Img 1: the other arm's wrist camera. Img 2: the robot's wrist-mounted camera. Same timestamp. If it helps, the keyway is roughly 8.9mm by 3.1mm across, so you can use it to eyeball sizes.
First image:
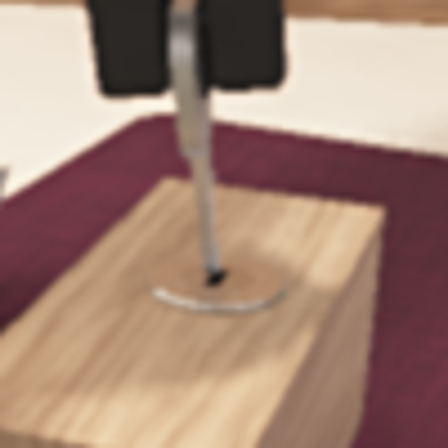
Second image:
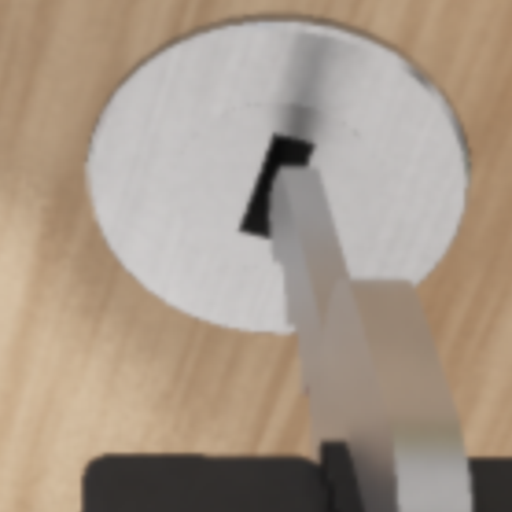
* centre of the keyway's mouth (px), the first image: [216, 278]
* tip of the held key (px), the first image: [212, 270]
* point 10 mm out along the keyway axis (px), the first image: [219, 228]
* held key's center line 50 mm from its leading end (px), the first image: [186, 11]
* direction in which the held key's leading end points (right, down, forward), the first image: [0.10, 0.84, 0.53]
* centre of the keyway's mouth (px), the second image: [276, 188]
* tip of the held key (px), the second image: [289, 200]
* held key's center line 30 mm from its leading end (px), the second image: [353, 449]
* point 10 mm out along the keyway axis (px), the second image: [273, 274]
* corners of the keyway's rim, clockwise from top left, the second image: [273, 132], [316, 143], [279, 242], [237, 231]
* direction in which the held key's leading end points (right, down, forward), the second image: [0.01, -0.49, 0.87]
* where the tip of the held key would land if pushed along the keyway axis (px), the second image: [289, 188]
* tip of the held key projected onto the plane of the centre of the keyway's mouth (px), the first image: [211, 278]
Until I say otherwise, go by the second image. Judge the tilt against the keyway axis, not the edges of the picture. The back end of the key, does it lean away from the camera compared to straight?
No
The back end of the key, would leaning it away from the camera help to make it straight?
Yes
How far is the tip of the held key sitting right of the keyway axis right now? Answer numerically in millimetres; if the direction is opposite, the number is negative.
0.9
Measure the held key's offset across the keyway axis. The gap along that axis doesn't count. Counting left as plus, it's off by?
-0.9 mm
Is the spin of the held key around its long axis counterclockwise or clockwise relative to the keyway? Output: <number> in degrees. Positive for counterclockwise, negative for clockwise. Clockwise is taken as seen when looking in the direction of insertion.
12
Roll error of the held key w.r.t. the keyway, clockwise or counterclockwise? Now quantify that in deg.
counterclockwise, 12°
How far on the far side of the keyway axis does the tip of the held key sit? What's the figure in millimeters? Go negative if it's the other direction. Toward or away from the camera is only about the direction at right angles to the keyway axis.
0.0
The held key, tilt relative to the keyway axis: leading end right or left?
left
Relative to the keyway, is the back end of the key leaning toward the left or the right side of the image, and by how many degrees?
Toward the right side, 8 degrees
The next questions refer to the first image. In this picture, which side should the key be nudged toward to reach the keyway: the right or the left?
It should be nudged toward the right.
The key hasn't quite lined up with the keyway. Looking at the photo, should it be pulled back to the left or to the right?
It should be pulled back to the right.
